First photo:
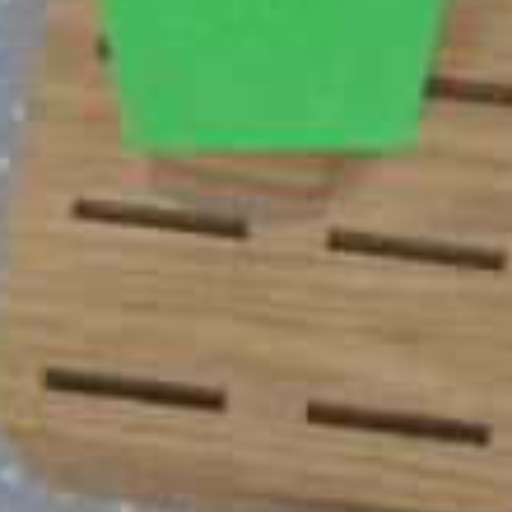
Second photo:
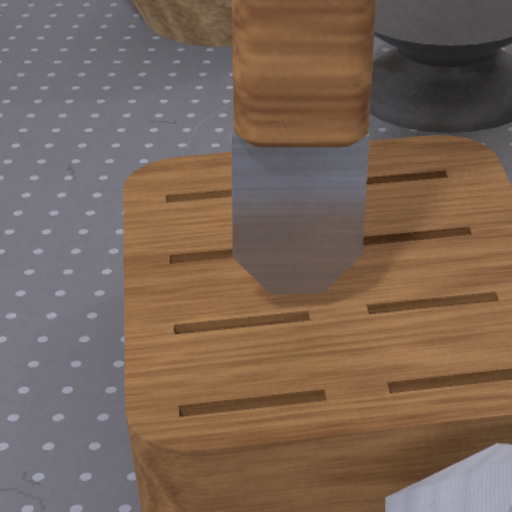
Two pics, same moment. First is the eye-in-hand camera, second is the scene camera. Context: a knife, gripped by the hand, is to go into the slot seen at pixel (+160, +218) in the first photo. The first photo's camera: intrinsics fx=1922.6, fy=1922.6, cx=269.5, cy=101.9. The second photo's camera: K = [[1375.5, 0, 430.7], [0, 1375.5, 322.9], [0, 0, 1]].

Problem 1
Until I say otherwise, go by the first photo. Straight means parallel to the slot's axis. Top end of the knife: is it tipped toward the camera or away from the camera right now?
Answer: toward
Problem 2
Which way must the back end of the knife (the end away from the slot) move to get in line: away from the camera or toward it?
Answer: Away from the camera
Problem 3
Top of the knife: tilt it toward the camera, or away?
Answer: Away
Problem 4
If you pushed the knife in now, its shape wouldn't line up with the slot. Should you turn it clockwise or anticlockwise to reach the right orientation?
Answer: Turn it anticlockwise.
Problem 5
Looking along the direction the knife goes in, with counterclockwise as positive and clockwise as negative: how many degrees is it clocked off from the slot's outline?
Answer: -2°
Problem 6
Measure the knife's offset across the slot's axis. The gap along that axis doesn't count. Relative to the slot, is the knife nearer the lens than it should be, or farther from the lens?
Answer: Nearer
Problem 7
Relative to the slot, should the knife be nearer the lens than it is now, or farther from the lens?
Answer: Farther
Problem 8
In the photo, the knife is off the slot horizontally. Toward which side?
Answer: The right side
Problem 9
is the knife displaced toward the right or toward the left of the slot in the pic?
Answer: toward the right
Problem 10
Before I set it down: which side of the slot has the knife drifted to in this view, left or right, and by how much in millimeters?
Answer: Right, 9 millimeters
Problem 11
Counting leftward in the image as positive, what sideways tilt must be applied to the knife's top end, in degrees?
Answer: 3°
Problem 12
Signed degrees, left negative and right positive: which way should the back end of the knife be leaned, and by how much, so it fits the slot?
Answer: -3°
